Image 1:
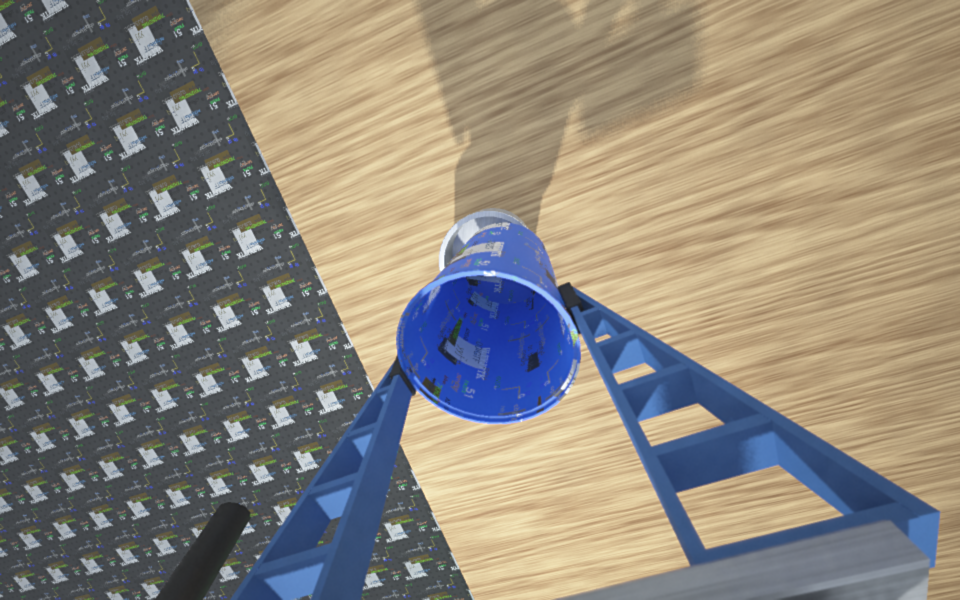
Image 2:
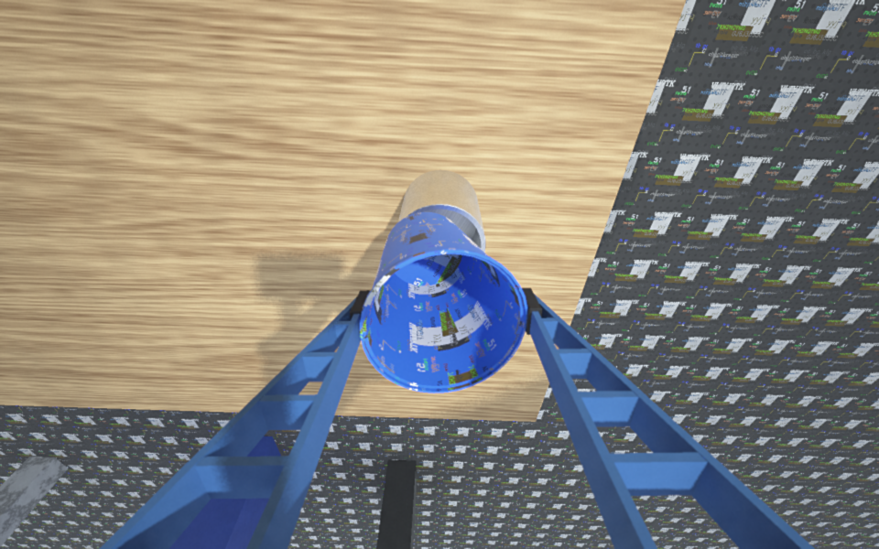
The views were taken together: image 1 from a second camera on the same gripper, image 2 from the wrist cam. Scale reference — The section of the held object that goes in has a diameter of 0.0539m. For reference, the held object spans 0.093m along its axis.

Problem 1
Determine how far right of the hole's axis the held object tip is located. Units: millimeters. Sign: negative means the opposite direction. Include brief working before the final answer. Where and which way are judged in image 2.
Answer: Tip at [425, 251], hole at [439, 247]
Gap along the axis ≈ 11.8 mm
Pushed straight in, it lands at [425, 242]
Its miss has a component of 14.1 px left
Scale that way ≈ 1.42 px/mm
Offset = 14.1 / 1.42 = 9.9 mm
So: -9.9
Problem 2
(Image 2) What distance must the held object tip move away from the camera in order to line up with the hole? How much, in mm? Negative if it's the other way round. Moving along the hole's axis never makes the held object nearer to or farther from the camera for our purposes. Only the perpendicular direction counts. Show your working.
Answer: Tip at [425, 251], hole at [439, 247]
Gap along the axis ≈ 11.8 mm
Pushed straight in, it lands at [425, 242]
Its miss has a component of 4.0 px towards the camera
Scale that way ≈ 1.22 px/mm
Offset = 4.0 / 1.22 = 3.3 mm
So: 3.3
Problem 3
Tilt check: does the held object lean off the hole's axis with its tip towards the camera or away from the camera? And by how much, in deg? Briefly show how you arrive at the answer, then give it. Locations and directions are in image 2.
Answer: If it were straight, the held object would be seen about 32° from end-on
It's seen about 22° from end-on
Its tail end leans 32 - 22 = 10° towards the camera, so its tip points away from the camera
So: 10 deg away
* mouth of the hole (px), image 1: [488, 262]
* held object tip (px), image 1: [504, 265]
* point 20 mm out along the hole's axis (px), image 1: [486, 268]
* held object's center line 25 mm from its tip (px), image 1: [501, 283]
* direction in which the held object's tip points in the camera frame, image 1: [0.14, -0.46, 0.88]
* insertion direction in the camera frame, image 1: [0.08, -0.26, 0.96]
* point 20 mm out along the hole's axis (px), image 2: [439, 262]
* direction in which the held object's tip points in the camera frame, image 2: [-0.13, -0.42, 0.90]
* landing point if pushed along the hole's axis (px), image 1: [504, 262]
